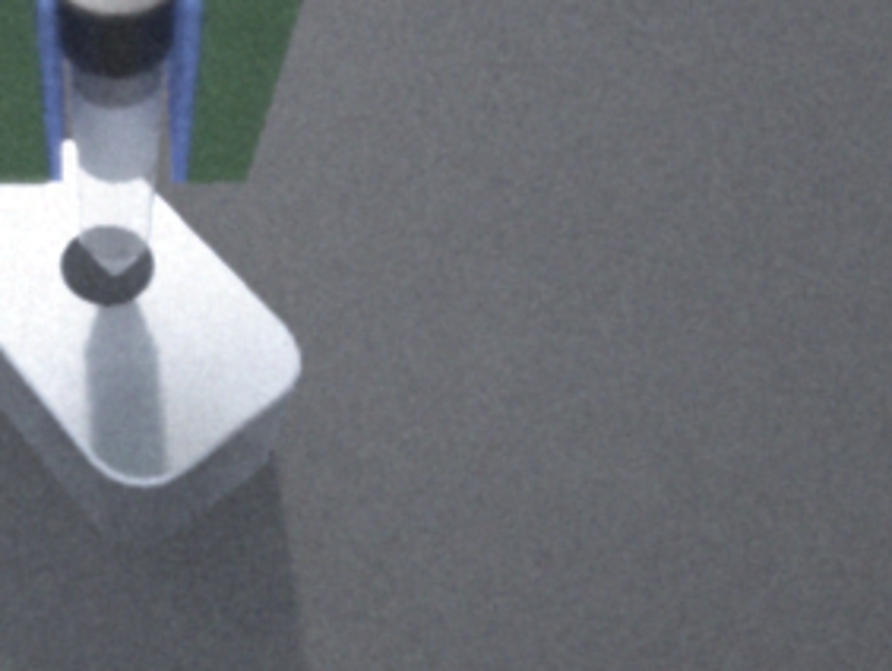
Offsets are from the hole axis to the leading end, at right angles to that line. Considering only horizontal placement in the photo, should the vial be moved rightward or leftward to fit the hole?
It should be moved leftward.

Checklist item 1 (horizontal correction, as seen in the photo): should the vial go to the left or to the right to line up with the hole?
Left
